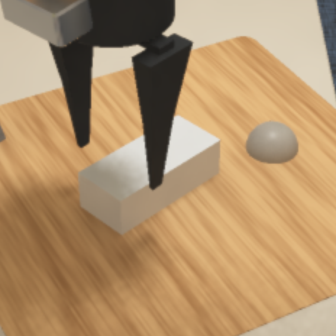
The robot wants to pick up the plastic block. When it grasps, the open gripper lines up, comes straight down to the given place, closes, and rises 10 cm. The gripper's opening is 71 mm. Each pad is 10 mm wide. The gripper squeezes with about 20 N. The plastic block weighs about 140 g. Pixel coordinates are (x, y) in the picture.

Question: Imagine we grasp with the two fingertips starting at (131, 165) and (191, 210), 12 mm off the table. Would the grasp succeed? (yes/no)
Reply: no
